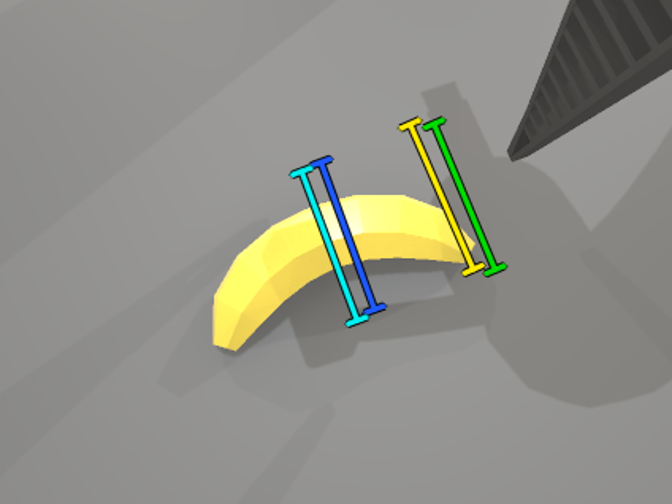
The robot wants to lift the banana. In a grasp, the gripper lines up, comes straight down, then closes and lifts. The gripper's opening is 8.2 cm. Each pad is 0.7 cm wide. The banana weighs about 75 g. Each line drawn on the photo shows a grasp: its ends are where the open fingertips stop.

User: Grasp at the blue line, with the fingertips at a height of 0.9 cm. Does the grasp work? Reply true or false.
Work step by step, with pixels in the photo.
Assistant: Open fingertips: (320, 162) and (374, 309)
Way in: clear.
The fingers overlap it by 2.0 cm from their tips.
Width at the pads: 3.3 cm
Once gripped, the pads press on it about 5° from head-on.
Weight: about 75 g
Center of mass: (330, 250), 1.2 cm horizontally from the middle of where it's gripped
The pads can hold that.
Answer: true
